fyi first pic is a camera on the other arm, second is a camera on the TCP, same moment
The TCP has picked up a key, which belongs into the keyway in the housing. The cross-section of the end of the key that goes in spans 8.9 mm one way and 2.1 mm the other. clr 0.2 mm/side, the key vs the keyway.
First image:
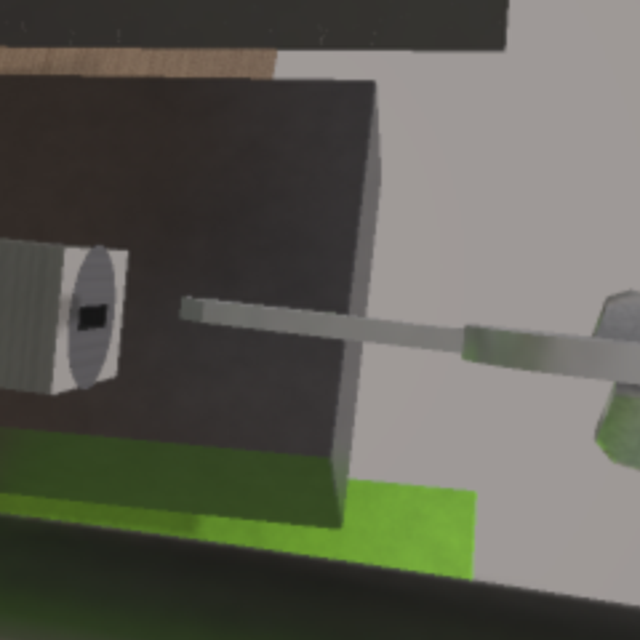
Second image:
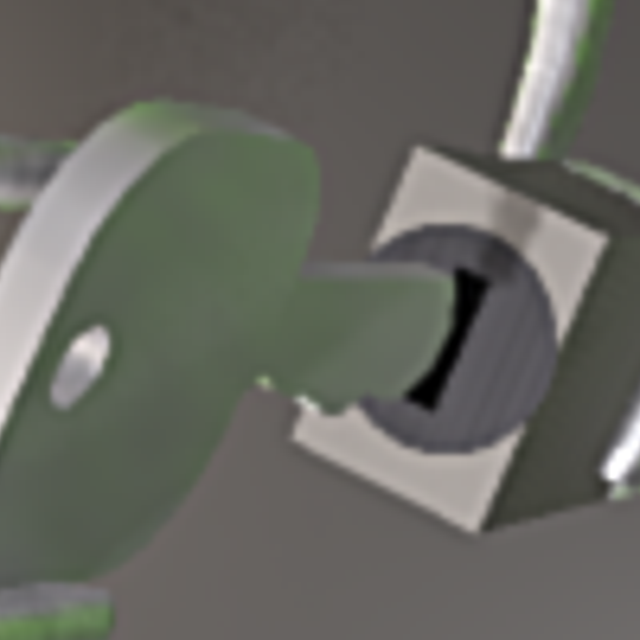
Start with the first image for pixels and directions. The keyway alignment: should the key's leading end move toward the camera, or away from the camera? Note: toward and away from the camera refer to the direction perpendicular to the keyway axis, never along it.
away
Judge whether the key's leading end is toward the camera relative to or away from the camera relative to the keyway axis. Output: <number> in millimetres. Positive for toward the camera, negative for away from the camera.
1.4
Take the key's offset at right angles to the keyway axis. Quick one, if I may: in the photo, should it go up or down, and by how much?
Down, 2.0 mm
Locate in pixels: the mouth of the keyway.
(92, 317)
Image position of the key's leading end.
(184, 307)
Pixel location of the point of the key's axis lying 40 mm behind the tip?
(608, 357)
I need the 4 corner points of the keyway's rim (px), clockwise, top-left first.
(79, 306), (107, 303), (105, 327), (76, 331)
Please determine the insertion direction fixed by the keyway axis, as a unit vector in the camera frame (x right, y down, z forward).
[-0.96, -0.10, 0.26]
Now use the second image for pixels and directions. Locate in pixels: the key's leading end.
(426, 338)
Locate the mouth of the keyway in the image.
(446, 339)
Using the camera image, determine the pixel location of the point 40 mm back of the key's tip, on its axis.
(118, 349)
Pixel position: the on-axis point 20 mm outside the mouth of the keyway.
(323, 347)
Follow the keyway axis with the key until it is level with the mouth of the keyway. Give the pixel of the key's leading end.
(482, 334)
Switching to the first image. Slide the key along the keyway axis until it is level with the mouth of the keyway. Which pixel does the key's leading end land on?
(90, 297)
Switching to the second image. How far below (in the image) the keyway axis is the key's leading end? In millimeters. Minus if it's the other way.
-0.2
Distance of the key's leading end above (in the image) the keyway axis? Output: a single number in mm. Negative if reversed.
0.2
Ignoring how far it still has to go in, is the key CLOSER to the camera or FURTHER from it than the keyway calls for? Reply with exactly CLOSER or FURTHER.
CLOSER
